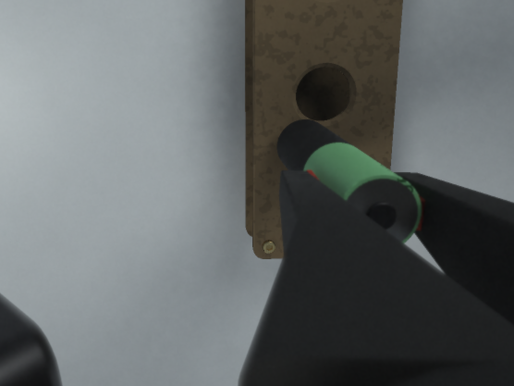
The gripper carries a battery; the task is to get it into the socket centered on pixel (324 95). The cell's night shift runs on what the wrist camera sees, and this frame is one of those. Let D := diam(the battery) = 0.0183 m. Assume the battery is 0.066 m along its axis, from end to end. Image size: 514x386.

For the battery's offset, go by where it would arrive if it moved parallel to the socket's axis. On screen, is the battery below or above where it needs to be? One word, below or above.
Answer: below
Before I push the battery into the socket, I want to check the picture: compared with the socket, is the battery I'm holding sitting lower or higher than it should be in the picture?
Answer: lower
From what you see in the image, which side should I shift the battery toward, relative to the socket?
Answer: The right
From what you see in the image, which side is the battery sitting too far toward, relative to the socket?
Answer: The left
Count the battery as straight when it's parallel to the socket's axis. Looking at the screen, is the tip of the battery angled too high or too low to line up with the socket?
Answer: Too low
